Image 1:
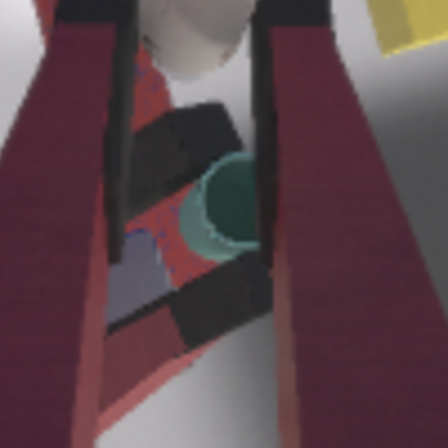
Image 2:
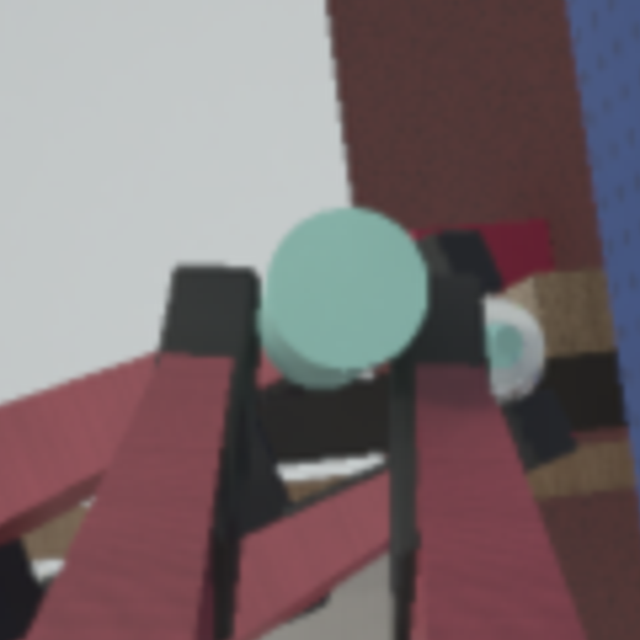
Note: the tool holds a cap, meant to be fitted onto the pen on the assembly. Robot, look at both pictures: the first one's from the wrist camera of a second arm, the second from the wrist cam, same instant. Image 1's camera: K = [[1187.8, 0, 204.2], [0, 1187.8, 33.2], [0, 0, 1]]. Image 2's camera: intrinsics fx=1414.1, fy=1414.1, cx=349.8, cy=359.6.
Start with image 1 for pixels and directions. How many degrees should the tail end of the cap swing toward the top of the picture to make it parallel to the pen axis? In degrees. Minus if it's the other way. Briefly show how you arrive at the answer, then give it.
Leading end at [245, 200]
30 mm back along its center line: [224, 215]
If it were straight, that would be at [228, 225]
The difference has a component of 10.0 px toward the top of the picture
At about 5.33 px/mm, that's 10.0 / 5.33 = 1.9 mm
Its tail end leans asin(1.9 / 30) = 4° that way, so its leading end points toward the bottom of the picture
So: -4

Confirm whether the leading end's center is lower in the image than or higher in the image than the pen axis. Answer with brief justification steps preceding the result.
Leading end at [245, 200], pen at [182, 61]
Gap along the axis ≈ 6.1 mm
Pushed straight on, it lands at [250, 193]
Its miss has a component of 131.5 px toward the bottom of the picture
Scale that way ≈ 6.07 px/mm
Offset = 131.5 / 6.07 = 21.7 mm
So: lower

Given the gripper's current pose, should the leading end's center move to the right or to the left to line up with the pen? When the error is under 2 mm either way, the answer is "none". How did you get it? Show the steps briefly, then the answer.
Leading end at [245, 200], pen at [182, 61]
Gap along the axis ≈ 6.1 mm
Pushed straight on, it lands at [250, 193]
Its miss has a component of 67.3 px to the right
Scale that way ≈ 6.18 px/mm
Offset = 67.3 / 6.18 = 10.9 mm
So: left
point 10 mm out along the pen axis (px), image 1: [178, 77]
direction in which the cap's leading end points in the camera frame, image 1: [0.10, -0.23, -0.97]
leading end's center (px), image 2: [321, 324]
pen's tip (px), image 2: [508, 340]
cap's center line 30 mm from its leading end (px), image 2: [339, 299]
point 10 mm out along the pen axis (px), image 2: [518, 334]
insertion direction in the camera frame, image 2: [-0.02, 0.06, 1.00]
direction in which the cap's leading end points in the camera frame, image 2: [-0.08, 0.06, 0.99]
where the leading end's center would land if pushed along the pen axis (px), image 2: [321, 328]

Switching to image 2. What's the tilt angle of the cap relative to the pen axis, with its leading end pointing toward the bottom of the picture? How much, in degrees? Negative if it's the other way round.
0

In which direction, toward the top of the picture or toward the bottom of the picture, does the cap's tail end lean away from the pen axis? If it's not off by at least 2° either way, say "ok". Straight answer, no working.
ok
